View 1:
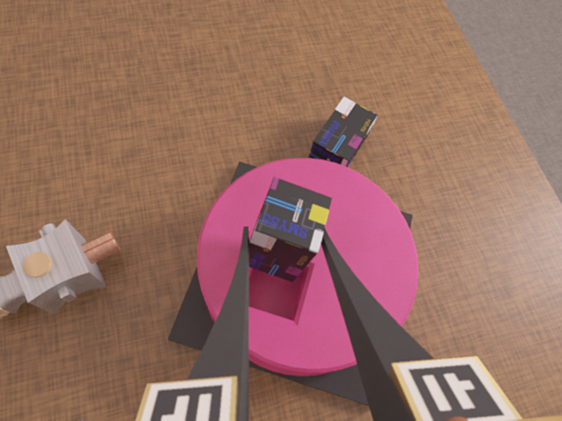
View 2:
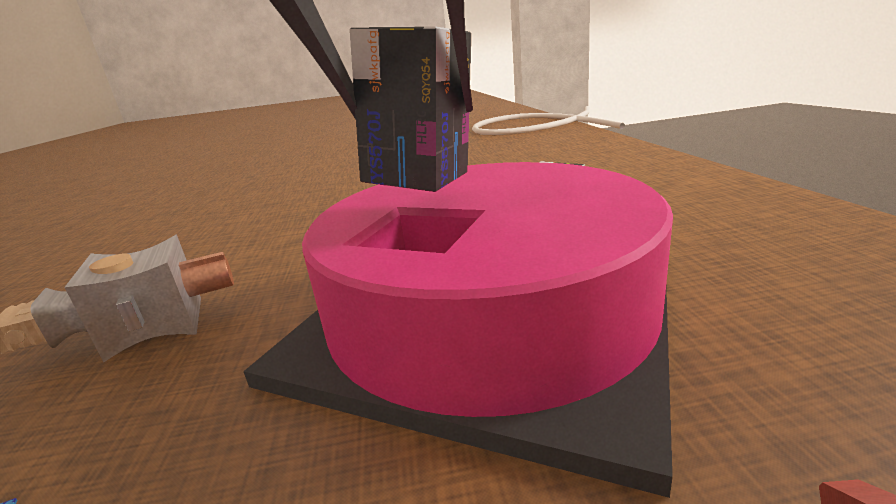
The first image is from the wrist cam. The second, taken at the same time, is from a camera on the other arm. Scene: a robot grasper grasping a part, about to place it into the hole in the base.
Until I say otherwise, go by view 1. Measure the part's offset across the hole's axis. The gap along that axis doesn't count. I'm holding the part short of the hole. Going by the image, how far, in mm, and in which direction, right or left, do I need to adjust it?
4 mm, right
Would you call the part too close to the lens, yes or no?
No
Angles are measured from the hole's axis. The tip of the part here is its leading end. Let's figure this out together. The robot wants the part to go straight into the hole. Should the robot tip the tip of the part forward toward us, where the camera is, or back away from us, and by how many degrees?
Back away from us, 3 degrees.
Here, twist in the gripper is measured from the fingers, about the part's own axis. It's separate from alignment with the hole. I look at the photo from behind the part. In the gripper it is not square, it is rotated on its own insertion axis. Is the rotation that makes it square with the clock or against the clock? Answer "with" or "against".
against
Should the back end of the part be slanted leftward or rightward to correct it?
It should be slanted leftward.
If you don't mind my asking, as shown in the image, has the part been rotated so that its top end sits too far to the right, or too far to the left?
Its top end sits 6° too far to the right.
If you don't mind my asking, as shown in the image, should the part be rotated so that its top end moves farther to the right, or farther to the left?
Its top end should move 6° farther to the left.
